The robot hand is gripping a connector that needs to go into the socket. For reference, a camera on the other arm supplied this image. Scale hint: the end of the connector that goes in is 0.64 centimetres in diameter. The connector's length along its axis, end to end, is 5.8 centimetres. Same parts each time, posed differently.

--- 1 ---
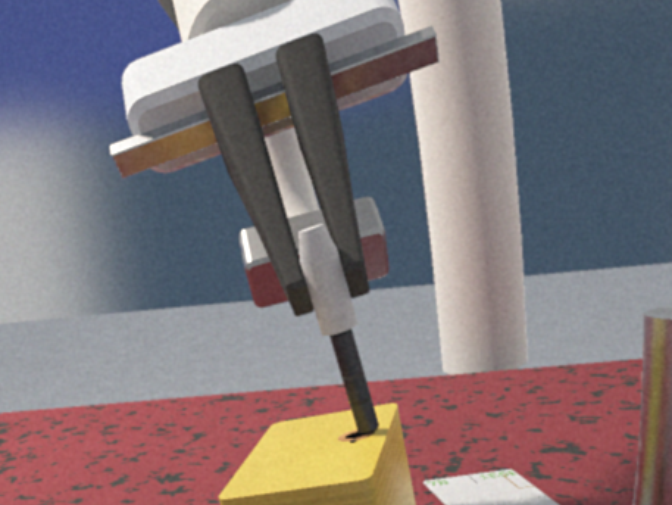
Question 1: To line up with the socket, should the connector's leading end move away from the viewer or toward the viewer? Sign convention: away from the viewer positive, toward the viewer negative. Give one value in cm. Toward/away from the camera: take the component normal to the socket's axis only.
0.03
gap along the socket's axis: 0.03 cm

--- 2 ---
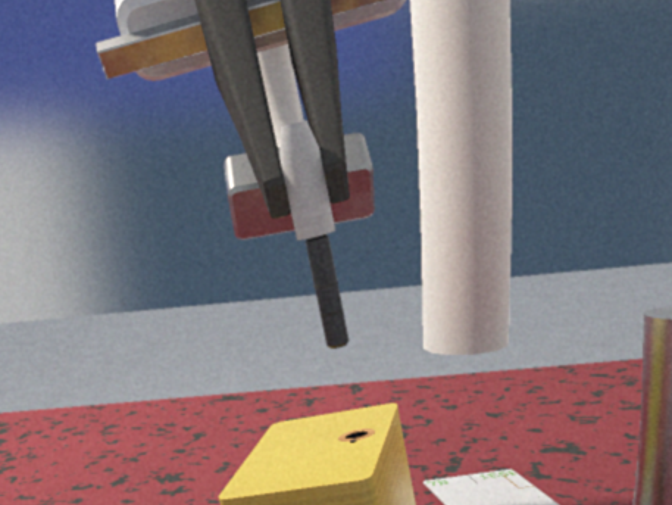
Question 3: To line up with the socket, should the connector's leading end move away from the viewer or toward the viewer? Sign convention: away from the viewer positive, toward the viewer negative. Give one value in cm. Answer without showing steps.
0.00
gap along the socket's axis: 2.56 cm

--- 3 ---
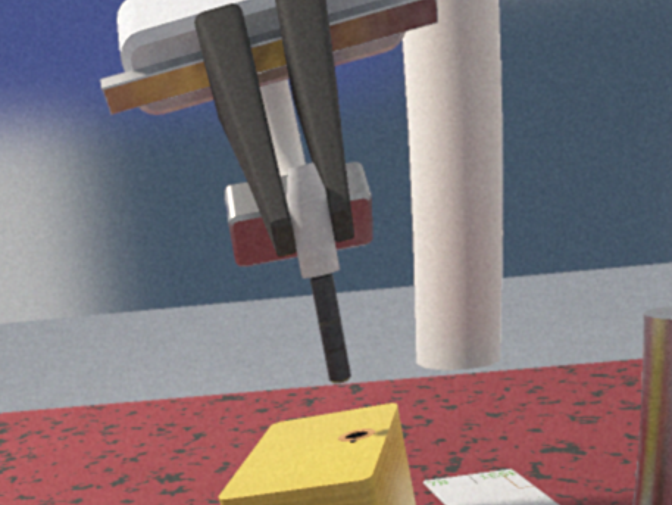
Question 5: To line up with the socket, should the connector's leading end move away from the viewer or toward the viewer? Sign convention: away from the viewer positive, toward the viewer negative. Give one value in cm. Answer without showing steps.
-0.18
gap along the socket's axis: 1.57 cm

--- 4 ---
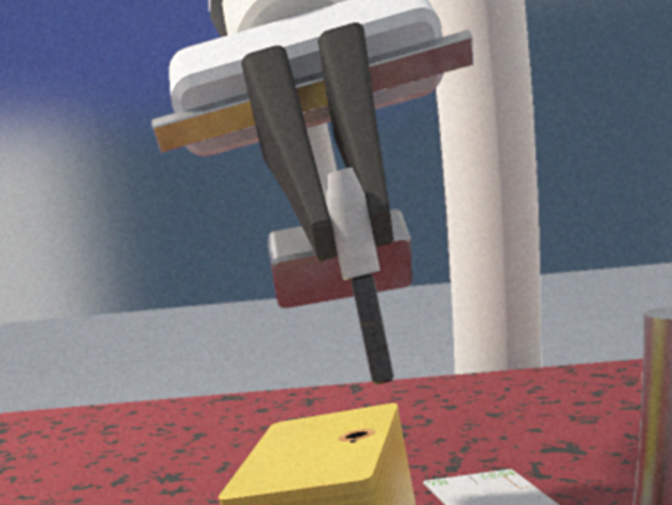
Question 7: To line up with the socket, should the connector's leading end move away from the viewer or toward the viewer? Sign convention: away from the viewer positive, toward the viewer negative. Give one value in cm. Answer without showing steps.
-0.36
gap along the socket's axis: 1.22 cm

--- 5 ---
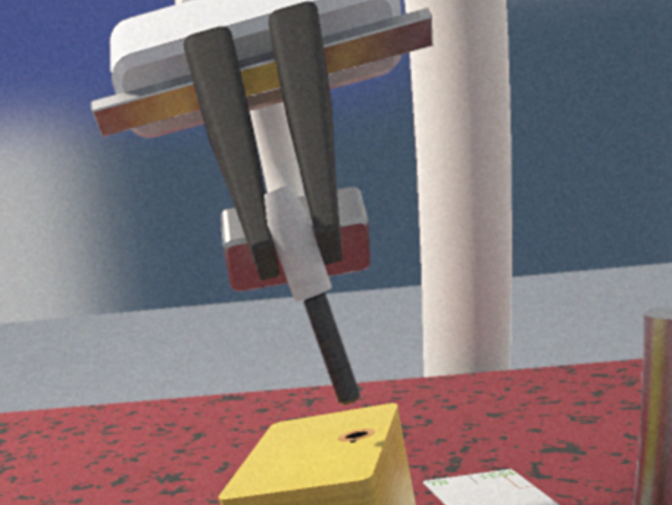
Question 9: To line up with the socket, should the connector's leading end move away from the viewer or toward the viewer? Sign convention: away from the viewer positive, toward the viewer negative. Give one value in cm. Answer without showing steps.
0.93
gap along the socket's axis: 1.21 cm
